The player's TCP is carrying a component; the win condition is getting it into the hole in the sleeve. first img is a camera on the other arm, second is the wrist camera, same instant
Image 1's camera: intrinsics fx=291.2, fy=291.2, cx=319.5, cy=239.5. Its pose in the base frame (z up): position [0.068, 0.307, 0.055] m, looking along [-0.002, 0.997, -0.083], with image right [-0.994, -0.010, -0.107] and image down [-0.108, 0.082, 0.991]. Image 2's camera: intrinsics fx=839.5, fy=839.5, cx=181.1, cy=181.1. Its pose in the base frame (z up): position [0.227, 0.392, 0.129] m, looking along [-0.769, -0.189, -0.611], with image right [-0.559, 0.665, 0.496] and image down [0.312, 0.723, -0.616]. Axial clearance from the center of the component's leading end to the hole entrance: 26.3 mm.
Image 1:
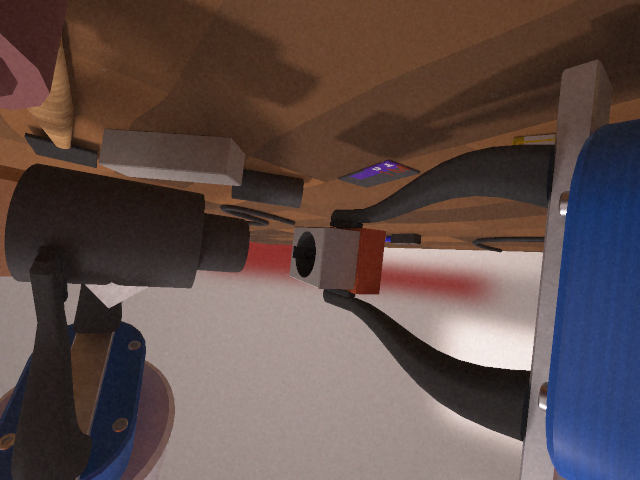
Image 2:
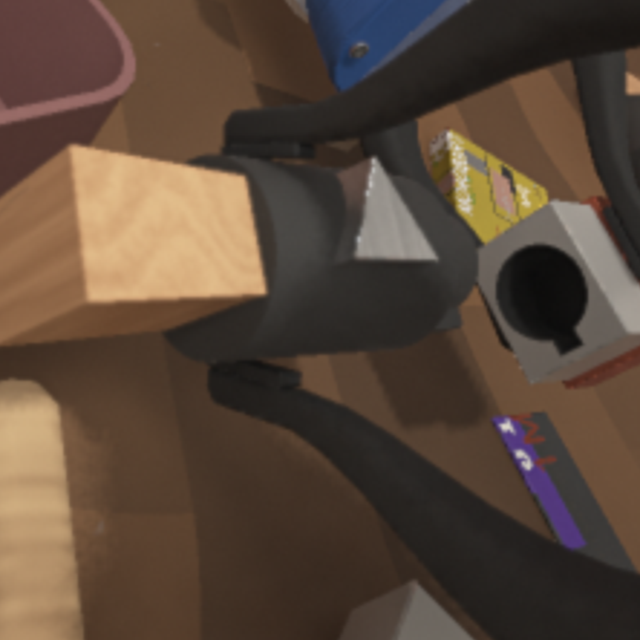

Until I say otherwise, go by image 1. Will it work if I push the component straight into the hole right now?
Not yet. Roll the component 14 degrees counterclockwise, as seen from its back end. Shift the component 1.2 mm toward the bottom of the picture and 6.4 mm to the far side. Then guide it straight in.
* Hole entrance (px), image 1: (305, 254)
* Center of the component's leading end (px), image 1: (242, 245)
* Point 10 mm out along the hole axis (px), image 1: (281, 252)
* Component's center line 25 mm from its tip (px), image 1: (157, 236)
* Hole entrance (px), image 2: (539, 292)
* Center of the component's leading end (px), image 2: (436, 263)
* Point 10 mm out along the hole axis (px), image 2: (511, 291)
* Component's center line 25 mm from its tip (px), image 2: (338, 260)
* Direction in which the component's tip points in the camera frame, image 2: [0.80, 0.07, 0.60]
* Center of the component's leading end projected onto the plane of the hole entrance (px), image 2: (517, 266)
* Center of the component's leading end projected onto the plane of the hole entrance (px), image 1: (312, 251)
